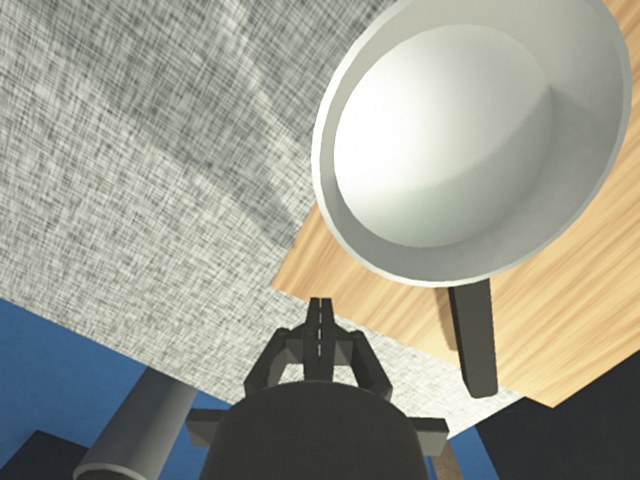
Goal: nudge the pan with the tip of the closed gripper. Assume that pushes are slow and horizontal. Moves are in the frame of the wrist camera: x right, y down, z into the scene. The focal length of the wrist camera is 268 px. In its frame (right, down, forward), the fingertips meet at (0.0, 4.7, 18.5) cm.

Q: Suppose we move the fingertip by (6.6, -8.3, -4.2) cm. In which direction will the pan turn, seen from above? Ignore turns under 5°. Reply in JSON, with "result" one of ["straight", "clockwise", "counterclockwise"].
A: {"result": "clockwise"}

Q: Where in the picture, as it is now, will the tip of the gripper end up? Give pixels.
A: (444, 172)

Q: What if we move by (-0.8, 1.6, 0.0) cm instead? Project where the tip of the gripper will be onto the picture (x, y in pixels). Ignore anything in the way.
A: (308, 332)
